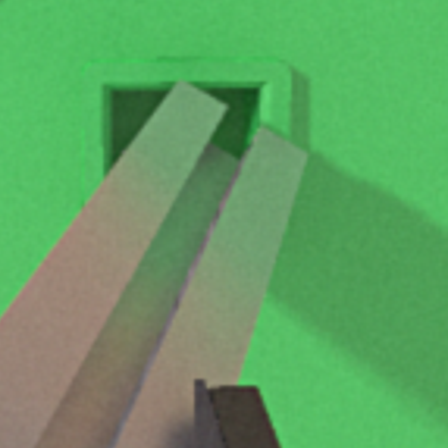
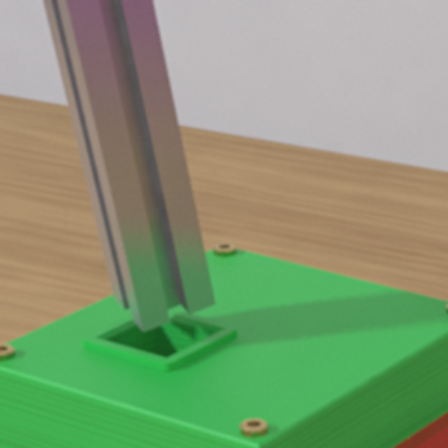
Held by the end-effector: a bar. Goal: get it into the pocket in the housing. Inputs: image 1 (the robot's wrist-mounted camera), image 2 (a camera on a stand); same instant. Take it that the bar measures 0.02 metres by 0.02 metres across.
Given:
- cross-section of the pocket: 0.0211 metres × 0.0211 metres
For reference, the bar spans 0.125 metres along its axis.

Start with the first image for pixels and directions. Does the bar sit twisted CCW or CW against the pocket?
It sits twisted 29° CW.

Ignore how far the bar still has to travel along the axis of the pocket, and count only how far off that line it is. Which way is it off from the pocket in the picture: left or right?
Right

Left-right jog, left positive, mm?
2.2 mm

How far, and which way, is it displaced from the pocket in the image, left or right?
2.2 mm right

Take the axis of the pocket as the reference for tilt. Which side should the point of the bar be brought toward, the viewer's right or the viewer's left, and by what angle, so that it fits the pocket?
The viewer's left, 13°
